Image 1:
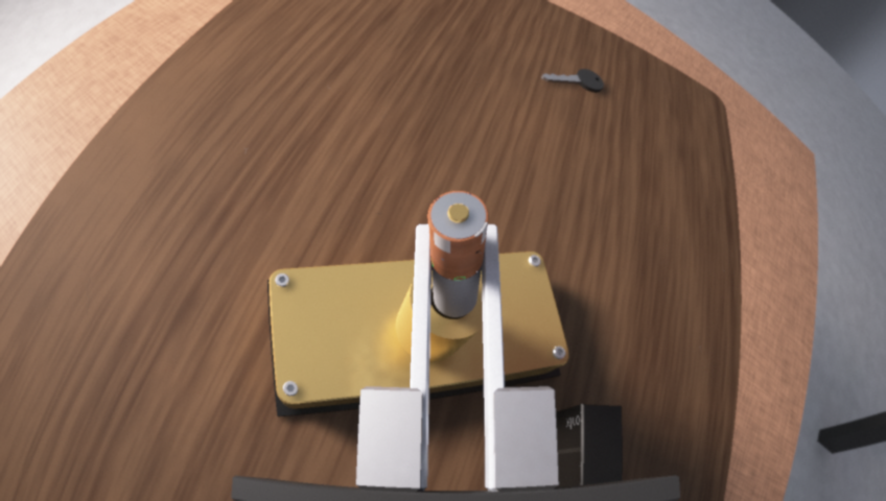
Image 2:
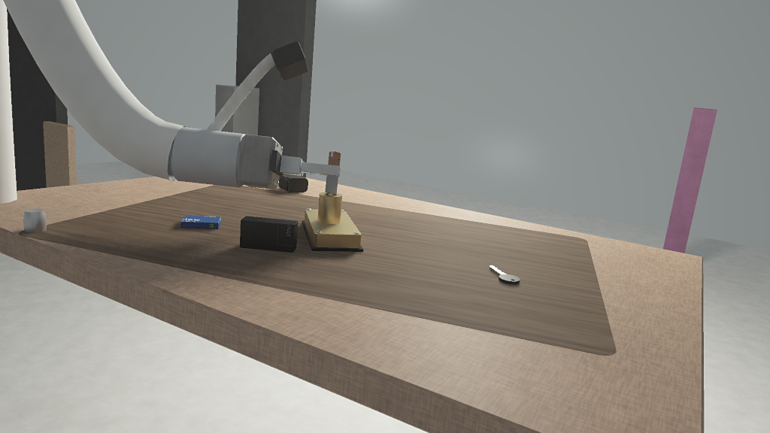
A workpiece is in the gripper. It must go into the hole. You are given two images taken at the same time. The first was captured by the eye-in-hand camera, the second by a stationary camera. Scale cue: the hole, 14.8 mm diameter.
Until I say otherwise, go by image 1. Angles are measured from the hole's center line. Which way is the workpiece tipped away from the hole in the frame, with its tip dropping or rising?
dropping
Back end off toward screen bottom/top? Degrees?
Toward screen top, 2°
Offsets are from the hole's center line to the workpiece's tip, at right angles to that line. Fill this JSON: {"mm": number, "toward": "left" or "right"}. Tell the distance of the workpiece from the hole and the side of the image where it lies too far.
{"mm": 0.9, "toward": "right"}
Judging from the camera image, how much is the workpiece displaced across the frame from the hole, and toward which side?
0.9 mm toward the right
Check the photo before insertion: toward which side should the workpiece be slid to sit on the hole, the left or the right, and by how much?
The left, 0.9 mm
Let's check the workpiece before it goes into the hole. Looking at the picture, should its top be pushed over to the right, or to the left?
Right
